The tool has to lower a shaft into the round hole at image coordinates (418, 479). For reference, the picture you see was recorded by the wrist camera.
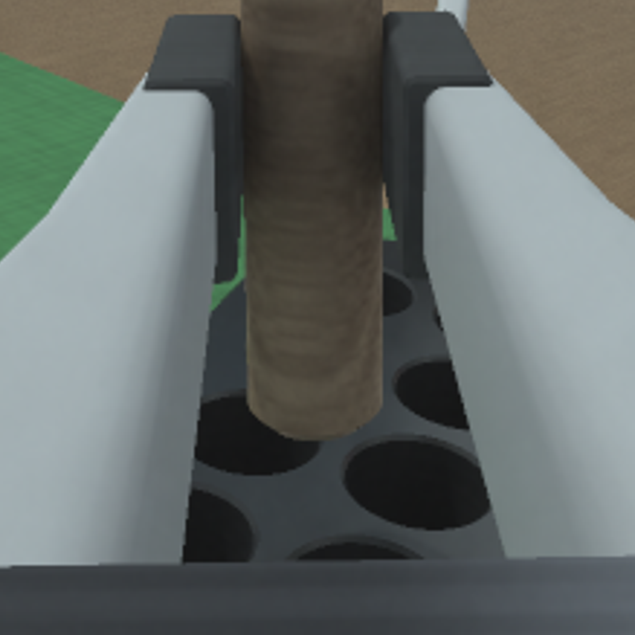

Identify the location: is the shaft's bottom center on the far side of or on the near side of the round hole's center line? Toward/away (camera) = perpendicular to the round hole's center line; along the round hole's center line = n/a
Near side
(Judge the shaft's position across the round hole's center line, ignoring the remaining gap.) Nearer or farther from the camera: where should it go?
farther
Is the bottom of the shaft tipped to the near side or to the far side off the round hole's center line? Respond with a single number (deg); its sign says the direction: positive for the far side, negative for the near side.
0
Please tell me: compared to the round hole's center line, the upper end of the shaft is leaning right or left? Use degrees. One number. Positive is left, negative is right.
5
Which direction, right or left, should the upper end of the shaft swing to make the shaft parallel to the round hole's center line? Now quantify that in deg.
Right, 5°
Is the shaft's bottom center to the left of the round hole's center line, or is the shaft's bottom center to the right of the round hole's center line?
Left
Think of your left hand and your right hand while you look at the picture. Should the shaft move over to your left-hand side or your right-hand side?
It should move over to the right-hand side.
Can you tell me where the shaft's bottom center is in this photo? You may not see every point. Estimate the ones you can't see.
(315, 411)
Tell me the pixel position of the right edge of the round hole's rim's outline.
(492, 489)
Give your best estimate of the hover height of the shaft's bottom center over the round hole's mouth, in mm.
17 mm
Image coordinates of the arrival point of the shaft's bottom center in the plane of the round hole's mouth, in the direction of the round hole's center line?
(304, 539)
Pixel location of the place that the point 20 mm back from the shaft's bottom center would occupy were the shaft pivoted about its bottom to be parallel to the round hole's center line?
(329, 254)
